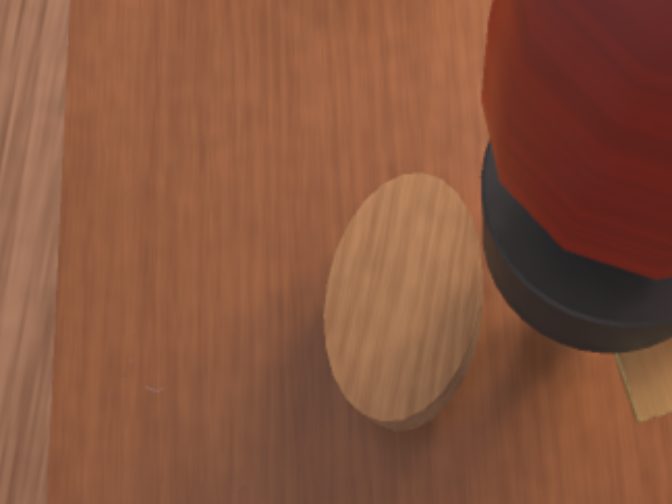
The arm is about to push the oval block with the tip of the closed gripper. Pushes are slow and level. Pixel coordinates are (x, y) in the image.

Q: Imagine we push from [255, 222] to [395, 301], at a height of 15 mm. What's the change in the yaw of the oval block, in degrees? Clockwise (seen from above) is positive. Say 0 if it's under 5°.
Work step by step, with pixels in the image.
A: In the image, it goes mostly right.
The center of mass is at [408, 305].
The push's line passes through the center of mass.
Pushing right, through the center of mass, slides it with almost no turn.
Answer: 0
